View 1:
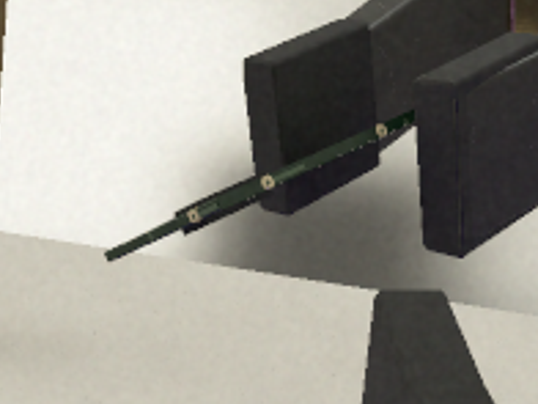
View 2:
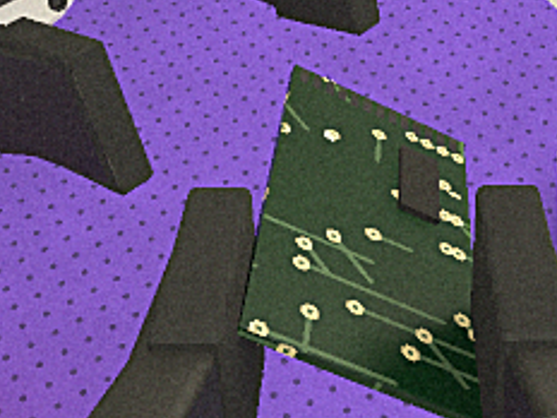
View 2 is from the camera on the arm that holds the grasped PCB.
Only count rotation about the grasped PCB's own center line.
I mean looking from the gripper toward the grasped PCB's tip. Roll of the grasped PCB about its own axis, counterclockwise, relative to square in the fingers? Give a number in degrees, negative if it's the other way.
-28
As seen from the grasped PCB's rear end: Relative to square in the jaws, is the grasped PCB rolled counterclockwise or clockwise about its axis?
clockwise
